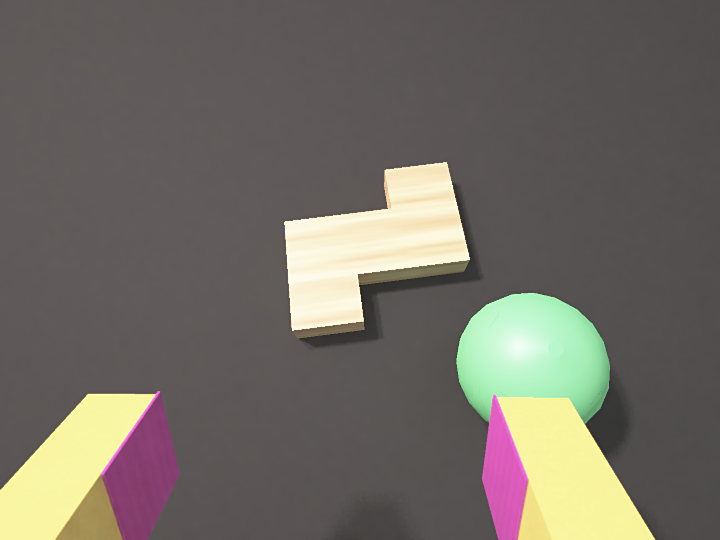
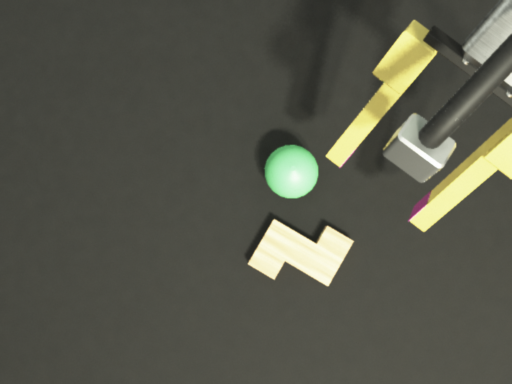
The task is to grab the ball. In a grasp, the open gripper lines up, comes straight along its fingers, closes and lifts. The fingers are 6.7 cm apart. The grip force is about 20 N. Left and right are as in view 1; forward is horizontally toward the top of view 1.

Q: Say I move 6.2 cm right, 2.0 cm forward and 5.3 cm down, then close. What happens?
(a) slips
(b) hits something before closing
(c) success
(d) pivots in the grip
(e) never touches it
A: c

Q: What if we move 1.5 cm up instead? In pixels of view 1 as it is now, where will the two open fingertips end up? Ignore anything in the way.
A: [135, 432] and [507, 436]

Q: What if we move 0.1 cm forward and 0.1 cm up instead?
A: [168, 427] and [488, 430]

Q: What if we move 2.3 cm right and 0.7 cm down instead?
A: [281, 435] and [582, 438]

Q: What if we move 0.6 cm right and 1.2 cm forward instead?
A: [204, 377] and [506, 379]

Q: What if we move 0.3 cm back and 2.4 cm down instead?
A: [208, 448] and [466, 451]

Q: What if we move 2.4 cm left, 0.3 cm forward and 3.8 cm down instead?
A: [146, 426] and [371, 428]
